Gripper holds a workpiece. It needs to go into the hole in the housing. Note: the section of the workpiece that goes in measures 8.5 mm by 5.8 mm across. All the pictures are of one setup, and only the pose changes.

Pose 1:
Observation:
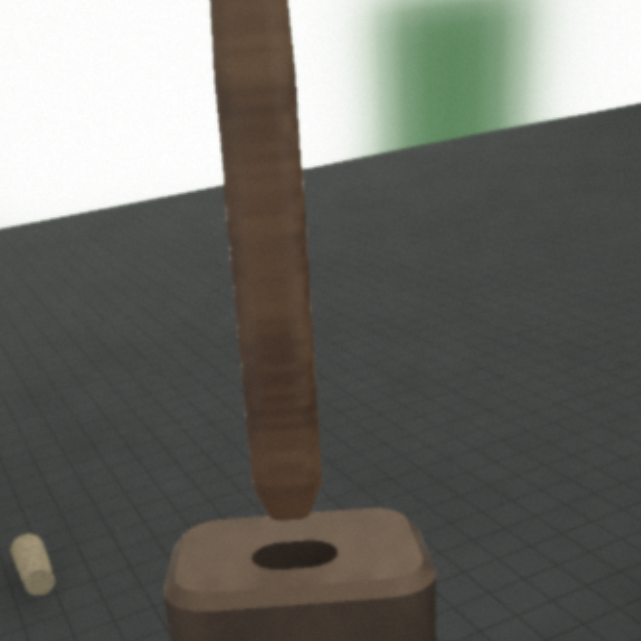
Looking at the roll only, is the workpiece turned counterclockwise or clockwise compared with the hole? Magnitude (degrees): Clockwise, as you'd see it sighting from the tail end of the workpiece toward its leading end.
2.0 degrees clockwise
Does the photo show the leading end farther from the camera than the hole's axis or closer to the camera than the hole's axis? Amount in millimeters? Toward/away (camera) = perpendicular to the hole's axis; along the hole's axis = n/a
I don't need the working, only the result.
3.7 mm farther
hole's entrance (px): (294, 554)
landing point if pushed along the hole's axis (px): (292, 542)

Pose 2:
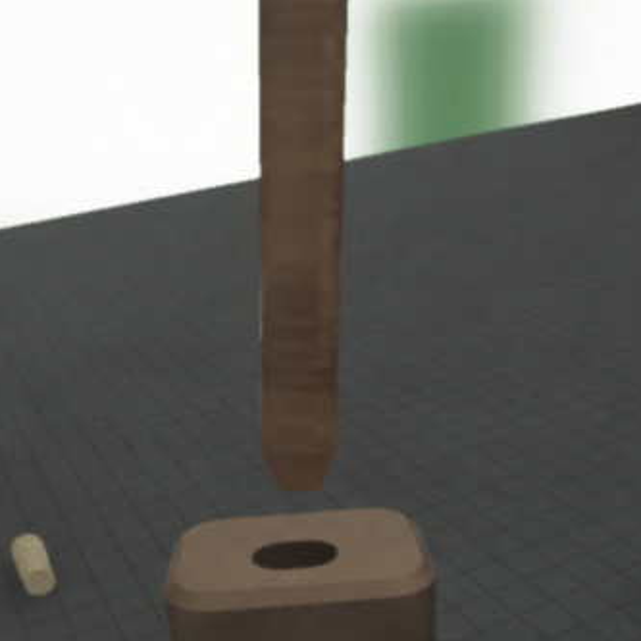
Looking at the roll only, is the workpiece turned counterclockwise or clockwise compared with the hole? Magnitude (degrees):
13.2 degrees clockwise
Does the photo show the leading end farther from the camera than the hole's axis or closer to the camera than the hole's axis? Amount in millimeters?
2.1 mm closer
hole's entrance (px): (294, 554)
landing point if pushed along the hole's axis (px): (304, 561)

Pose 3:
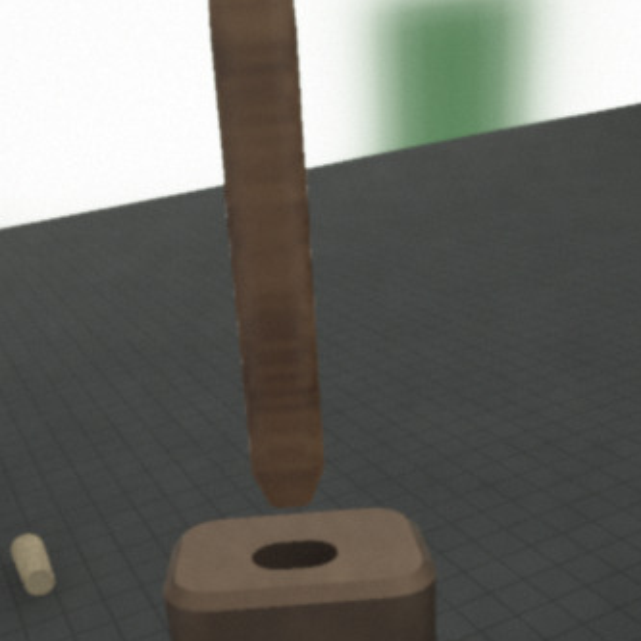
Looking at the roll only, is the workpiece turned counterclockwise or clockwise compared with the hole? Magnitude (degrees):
0.0 degrees
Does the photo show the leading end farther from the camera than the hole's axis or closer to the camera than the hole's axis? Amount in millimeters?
0.0 mm
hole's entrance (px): (294, 554)
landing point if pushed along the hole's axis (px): (294, 554)

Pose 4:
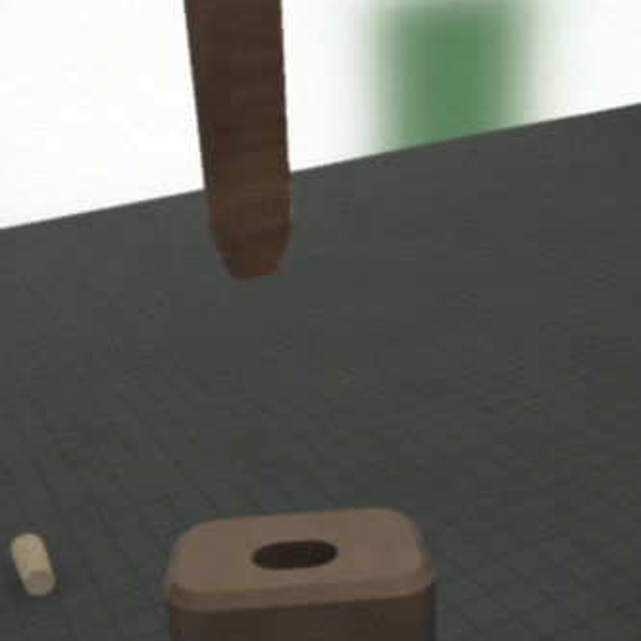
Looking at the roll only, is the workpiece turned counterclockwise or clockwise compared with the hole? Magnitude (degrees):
27.9 degrees counterclockwise
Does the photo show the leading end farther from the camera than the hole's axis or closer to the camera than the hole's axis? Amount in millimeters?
5.0 mm closer
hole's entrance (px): (294, 554)
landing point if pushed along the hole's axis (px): (280, 574)

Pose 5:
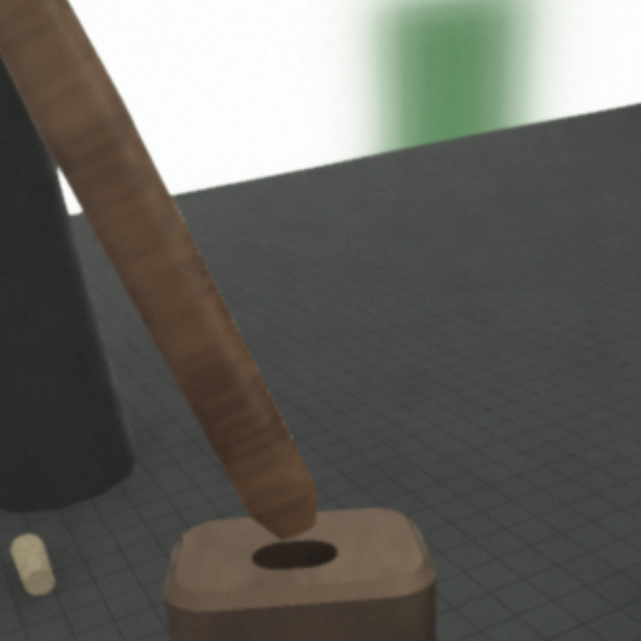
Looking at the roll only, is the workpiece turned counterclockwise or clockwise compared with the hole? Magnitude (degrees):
2.2 degrees clockwise
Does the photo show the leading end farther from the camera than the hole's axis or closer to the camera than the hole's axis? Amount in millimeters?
1.3 mm closer
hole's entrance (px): (294, 554)
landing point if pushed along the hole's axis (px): (299, 558)

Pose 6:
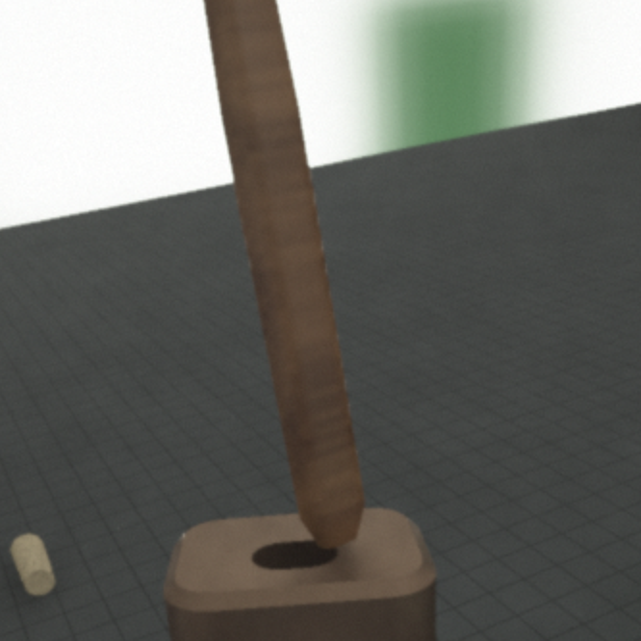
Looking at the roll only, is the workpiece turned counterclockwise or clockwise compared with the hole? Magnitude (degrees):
28.4 degrees counterclockwise
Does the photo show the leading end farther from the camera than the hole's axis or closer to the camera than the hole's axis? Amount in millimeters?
1.6 mm farther
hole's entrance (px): (294, 554)
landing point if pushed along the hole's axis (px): (338, 546)
